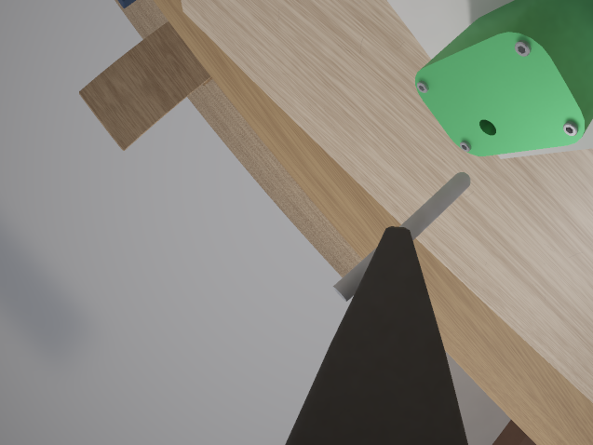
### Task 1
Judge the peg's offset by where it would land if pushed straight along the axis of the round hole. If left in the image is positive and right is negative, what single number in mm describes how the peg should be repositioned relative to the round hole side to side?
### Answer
+4.2 mm

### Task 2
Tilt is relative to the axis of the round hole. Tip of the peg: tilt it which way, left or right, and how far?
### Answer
6° to the left

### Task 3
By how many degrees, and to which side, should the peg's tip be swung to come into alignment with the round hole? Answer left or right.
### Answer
6 degrees, left

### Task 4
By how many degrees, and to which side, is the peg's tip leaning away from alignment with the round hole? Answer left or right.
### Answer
6 degrees, right

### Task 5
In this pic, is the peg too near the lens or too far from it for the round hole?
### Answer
Too near
